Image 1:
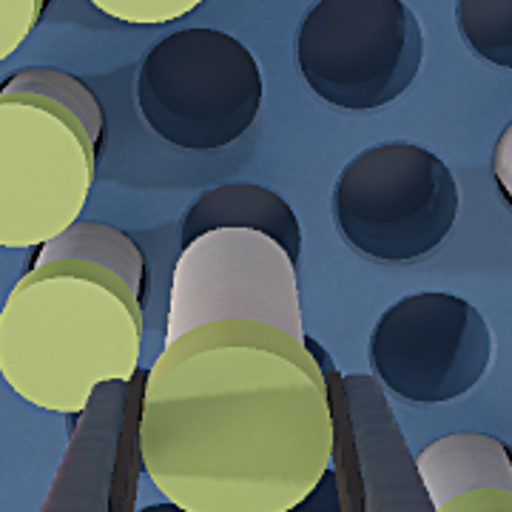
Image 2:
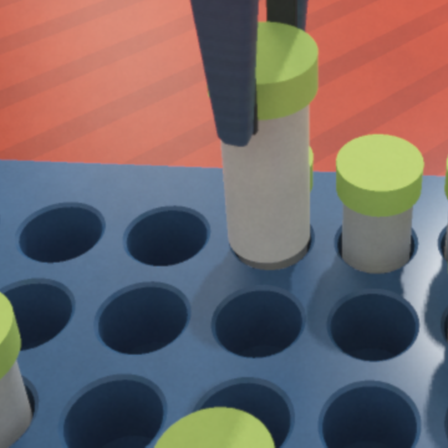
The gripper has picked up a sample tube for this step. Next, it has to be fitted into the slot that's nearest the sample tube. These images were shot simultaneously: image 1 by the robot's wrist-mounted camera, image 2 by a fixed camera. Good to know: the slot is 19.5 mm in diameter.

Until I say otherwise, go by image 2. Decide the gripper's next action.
Move the sample tube 0.003 m to the left. Then slide it straight in.
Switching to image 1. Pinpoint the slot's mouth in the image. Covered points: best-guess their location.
[240, 242]
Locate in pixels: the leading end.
[234, 282]
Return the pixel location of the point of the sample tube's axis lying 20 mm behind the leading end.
[235, 338]
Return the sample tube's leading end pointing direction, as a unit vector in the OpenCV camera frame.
[0.00, -0.24, 0.97]
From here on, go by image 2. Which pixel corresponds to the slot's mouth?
[258, 320]
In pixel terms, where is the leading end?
[269, 236]
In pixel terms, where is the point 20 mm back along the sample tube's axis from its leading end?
[266, 163]
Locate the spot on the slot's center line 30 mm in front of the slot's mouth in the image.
[253, 223]
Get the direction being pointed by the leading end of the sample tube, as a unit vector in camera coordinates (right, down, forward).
[-0.06, 0.82, 0.57]
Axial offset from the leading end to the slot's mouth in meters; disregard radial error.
0.026 m
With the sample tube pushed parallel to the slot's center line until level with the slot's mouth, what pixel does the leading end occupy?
[273, 319]
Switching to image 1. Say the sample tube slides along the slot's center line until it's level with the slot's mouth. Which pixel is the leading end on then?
[233, 225]
